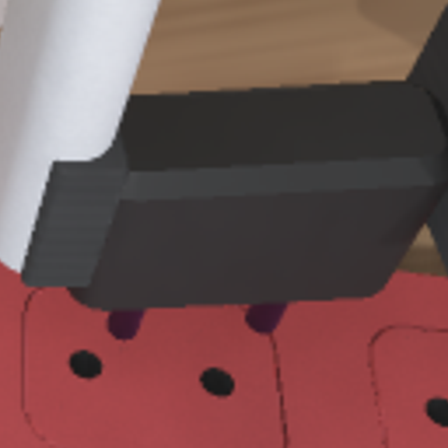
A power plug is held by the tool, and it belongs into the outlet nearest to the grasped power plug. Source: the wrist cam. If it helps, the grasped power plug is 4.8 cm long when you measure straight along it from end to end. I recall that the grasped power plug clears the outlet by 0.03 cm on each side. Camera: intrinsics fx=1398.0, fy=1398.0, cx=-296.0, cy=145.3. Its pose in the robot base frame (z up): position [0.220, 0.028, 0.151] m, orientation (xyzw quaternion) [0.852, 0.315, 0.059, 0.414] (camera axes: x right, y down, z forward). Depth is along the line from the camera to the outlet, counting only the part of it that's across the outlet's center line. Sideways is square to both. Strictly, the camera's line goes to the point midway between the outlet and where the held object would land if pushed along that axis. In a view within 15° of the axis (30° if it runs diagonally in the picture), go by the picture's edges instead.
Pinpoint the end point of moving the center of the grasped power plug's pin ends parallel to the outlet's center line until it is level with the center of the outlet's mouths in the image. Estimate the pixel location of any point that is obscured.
[167, 375]
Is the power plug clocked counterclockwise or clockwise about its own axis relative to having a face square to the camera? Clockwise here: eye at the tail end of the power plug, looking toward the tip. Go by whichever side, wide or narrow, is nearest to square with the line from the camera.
Counterclockwise
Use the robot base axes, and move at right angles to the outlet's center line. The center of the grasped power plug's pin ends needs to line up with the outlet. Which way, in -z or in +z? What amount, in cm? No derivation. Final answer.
-z, 0.01 cm
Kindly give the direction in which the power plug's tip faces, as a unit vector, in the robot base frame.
[0.65, -0.75, -0.13]
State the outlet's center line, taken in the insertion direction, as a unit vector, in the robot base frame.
[0.59, -0.81, 0.00]
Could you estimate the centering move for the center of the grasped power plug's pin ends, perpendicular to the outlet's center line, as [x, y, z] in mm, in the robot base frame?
[-1.9, -1.4, -0.1]
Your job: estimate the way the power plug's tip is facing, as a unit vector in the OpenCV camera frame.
[0.09, 0.57, 0.82]
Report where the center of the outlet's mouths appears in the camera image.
[151, 373]
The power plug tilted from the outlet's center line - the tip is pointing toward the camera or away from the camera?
Away
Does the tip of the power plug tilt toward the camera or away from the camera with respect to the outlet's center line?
Away
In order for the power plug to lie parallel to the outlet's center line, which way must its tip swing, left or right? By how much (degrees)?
Left, 1°
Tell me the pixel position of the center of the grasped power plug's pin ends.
[191, 324]
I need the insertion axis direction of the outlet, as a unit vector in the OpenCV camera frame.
[0.00, 0.66, 0.75]
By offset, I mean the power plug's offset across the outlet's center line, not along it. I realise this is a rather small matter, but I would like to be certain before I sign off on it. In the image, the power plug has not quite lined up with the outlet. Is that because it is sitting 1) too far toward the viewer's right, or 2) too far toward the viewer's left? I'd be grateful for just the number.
1
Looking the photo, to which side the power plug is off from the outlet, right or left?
Right
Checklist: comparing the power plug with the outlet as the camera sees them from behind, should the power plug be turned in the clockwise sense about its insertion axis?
Yes
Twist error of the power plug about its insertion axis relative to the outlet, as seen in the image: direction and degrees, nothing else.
counterclockwise 9°
